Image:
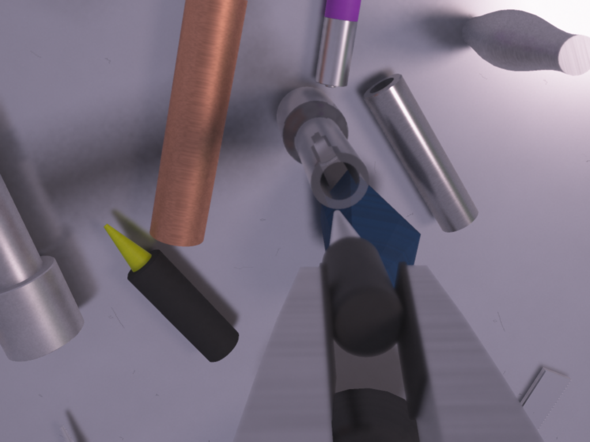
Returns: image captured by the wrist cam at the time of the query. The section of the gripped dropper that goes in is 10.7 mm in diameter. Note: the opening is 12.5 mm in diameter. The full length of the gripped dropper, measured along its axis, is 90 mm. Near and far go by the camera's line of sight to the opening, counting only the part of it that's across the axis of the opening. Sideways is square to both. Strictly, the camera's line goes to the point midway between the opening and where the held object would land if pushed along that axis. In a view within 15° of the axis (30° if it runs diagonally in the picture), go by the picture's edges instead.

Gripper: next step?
Swing the gripped dropper's back end 9° away from the camera, pivoting on its tip. Shift the gripped dropper 5.1 mm right and 6.3 mm towards the camera. Then guide it straight in.
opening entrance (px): [339, 181]
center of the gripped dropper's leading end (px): [337, 213]
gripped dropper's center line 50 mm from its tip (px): [350, 259]
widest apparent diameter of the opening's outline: 40 px
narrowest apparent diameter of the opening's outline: 37 px
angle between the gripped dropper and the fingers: 31°
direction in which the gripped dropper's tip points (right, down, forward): [0.00, -0.23, 0.97]
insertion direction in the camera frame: [-0.09, -0.35, 0.93]
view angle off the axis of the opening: 19°
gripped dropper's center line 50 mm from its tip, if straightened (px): [368, 285]
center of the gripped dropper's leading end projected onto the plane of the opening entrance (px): [333, 205]
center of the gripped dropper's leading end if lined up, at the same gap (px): [343, 188]
